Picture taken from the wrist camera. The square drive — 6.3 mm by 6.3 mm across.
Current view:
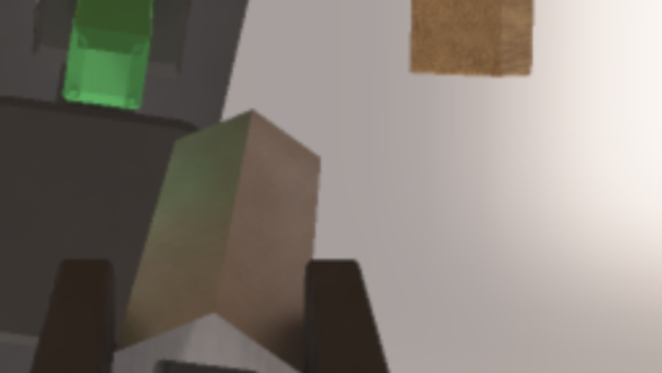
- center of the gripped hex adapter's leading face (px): [244, 188]
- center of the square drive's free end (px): [105, 73]
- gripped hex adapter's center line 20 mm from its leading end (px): [228, 276]
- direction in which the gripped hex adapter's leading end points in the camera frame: [0.08, -0.21, 0.97]
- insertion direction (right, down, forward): [0.01, -0.28, 0.96]
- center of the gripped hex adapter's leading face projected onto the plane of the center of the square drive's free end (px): [243, 177]

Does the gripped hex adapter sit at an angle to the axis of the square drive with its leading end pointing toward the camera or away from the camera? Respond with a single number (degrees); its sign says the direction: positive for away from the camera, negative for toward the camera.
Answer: 4.1

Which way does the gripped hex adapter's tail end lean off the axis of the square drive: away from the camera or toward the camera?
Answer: toward

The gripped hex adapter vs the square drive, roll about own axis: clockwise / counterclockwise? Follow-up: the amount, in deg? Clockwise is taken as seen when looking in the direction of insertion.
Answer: 2.9 degrees counterclockwise

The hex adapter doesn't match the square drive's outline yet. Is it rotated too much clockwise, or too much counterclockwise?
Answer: It's rotated too much counterclockwise.

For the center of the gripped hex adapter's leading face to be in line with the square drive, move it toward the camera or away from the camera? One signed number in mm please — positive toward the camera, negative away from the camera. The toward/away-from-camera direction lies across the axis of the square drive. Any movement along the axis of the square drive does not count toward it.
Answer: 8.6
